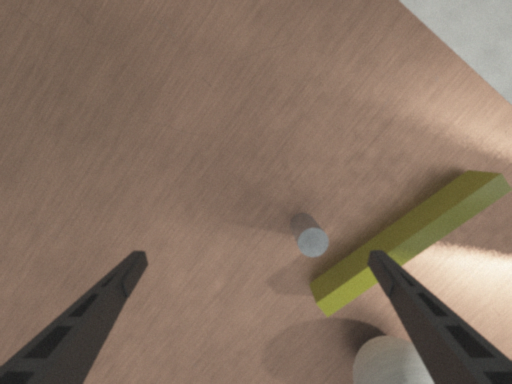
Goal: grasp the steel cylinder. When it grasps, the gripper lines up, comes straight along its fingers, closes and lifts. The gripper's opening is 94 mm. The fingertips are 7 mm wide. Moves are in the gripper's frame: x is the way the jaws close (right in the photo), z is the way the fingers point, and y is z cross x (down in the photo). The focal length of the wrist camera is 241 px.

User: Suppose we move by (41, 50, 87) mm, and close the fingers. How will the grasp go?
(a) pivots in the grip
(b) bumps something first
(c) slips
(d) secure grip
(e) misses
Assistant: d
